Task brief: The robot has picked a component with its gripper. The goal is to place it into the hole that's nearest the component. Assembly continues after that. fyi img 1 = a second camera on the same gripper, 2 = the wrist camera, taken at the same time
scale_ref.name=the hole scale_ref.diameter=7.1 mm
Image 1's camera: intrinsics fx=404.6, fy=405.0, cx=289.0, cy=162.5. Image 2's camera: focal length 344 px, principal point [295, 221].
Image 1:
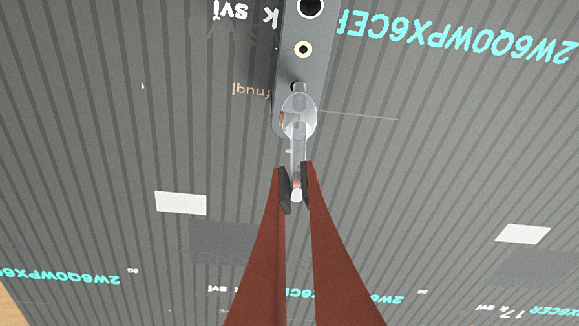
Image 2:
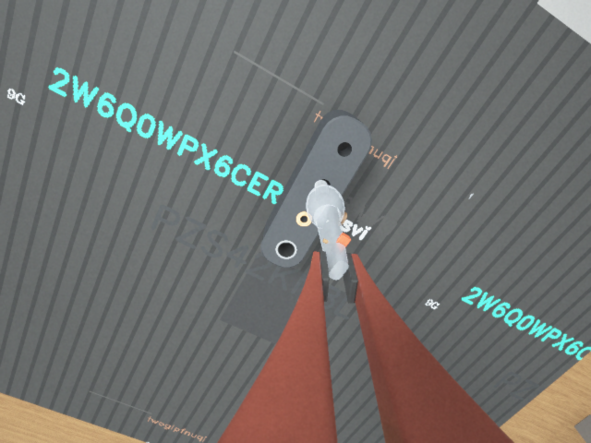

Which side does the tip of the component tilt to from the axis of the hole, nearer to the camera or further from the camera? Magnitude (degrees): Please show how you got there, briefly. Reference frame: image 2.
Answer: If it were straight, the component would be seen about 18° from end-on
It's seen about 21° from end-on
Its tail end leans 21 - 18 = 3° further from the camera, so its tip points nearer to the camera
So: 3 deg nearer

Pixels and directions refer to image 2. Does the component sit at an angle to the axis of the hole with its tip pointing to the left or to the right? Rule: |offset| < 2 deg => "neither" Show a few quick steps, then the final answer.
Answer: Tip at [320, 186]
50 mm back along its center line: [330, 232]
If it were straight, that would be at [328, 228]
The difference has a component of 1.8 px to the right
At about 2.7 px/mm, that's 1.8 / 2.7 = 0.7 mm
Its tail end leans asin(0.7 / 50) = 1° that way, so its tip points to the left
So: neither
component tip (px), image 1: [299, 86]
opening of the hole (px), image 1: [297, 87]
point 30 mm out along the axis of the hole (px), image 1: [298, 124]
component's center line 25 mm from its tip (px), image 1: [299, 115]
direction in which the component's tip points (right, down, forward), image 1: [0.03, -0.67, 0.74]
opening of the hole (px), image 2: [323, 185]
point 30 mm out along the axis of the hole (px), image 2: [327, 207]
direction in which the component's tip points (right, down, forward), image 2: [-0.01, -0.44, 0.90]
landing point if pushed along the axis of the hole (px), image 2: [320, 185]
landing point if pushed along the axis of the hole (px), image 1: [299, 86]

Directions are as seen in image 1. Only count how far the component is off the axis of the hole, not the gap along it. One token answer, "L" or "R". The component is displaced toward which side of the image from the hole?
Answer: R
